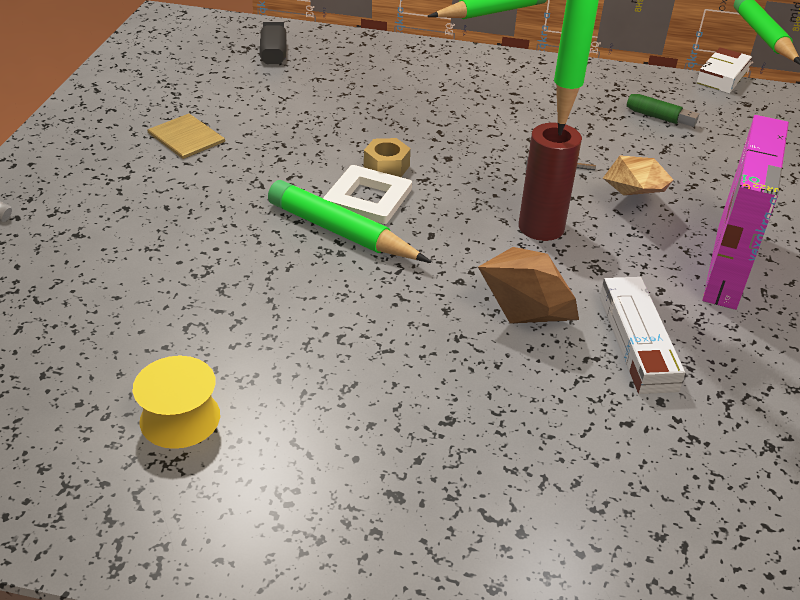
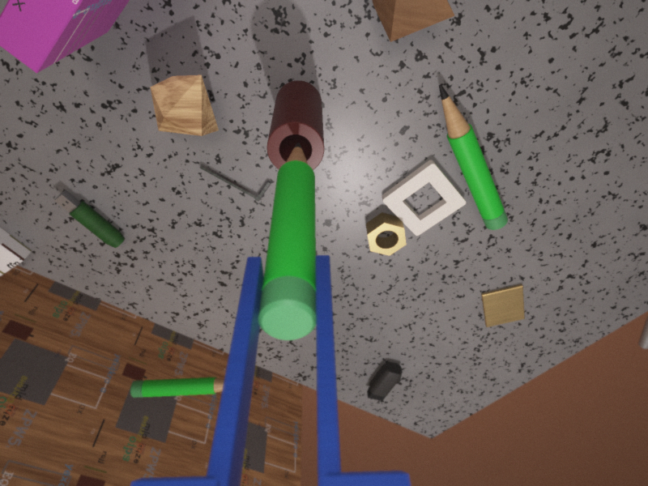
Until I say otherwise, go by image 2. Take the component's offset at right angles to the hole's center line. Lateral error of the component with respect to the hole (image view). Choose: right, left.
Right
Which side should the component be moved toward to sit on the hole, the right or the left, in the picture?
left
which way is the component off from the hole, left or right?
right
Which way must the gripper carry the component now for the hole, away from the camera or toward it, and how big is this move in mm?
Away from the camera, 4 mm.
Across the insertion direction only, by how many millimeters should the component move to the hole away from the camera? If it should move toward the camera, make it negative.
+4 mm
